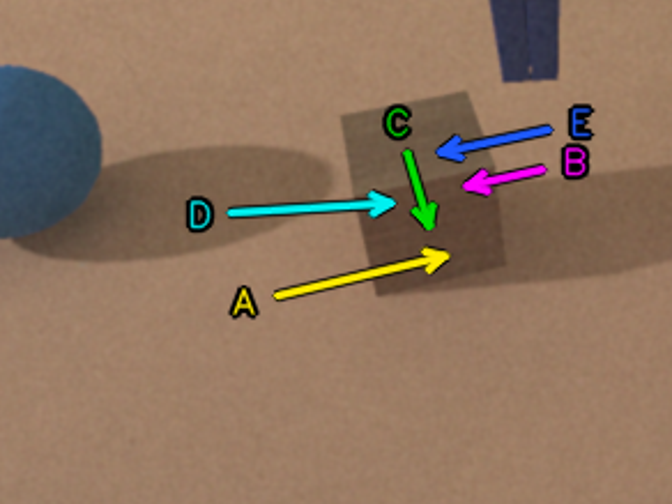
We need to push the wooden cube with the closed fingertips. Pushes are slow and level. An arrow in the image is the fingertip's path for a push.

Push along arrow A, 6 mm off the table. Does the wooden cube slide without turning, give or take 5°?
No.
